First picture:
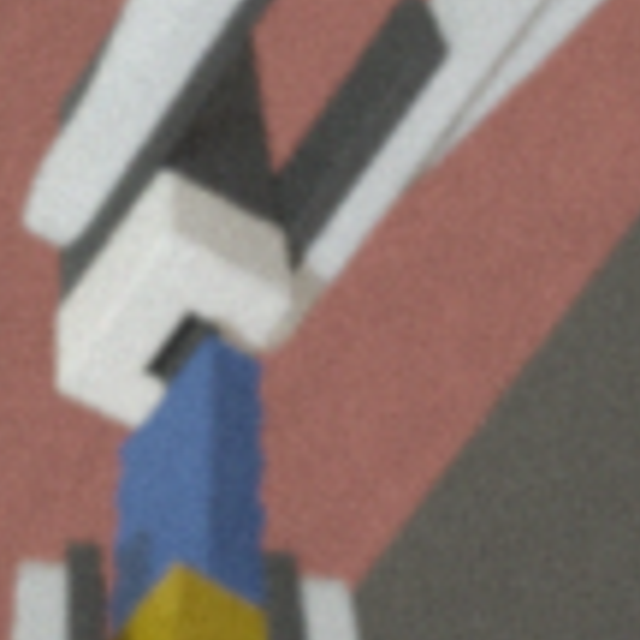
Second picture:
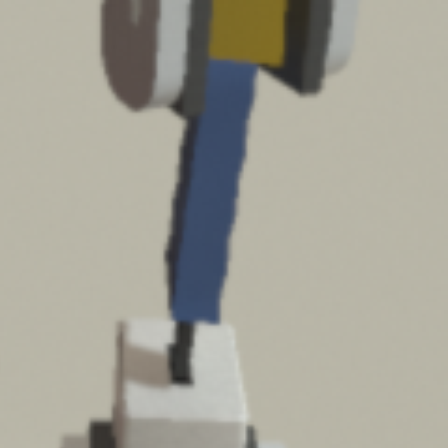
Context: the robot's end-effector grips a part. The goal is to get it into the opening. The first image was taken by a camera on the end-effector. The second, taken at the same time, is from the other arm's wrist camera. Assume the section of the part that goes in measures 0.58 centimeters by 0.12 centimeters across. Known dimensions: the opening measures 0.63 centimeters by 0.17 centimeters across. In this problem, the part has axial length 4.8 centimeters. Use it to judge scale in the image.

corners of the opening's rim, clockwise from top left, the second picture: (168, 345), (186, 346), (191, 384), (172, 383)
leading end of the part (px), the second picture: (179, 362)
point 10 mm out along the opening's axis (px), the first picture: (181, 431)
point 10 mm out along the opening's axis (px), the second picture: (187, 272)
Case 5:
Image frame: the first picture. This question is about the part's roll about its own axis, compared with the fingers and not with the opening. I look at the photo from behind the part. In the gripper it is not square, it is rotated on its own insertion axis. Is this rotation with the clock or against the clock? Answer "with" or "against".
with
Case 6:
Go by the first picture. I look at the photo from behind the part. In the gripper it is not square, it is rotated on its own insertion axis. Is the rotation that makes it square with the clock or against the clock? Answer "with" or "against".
against
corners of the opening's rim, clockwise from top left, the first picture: (188, 311), (207, 321), (162, 381), (143, 371)
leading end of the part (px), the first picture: (192, 342)
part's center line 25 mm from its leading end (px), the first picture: (186, 569)
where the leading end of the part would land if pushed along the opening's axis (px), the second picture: (178, 376)
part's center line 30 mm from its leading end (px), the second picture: (224, 63)
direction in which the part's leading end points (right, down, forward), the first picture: [0.08, -0.40, 0.91]
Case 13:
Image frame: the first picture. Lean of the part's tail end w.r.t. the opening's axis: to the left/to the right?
left
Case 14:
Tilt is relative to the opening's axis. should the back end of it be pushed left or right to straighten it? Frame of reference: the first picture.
right
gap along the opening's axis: 1.5 mm
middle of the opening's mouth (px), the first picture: (175, 346)
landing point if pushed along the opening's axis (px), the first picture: (191, 329)
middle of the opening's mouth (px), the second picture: (179, 364)
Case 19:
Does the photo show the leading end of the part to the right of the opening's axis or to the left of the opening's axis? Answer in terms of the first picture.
right
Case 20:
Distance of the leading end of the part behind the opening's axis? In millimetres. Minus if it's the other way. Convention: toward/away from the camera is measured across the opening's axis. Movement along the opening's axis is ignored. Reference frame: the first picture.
-1.4
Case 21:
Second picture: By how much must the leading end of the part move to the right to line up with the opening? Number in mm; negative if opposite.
0.0
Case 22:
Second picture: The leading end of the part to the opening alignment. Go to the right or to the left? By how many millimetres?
0.0 mm
